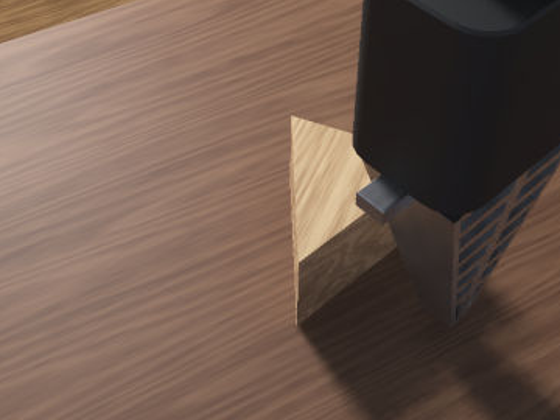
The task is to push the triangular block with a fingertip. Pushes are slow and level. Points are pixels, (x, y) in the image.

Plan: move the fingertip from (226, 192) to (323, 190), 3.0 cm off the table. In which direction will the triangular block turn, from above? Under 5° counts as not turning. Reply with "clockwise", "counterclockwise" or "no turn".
no turn
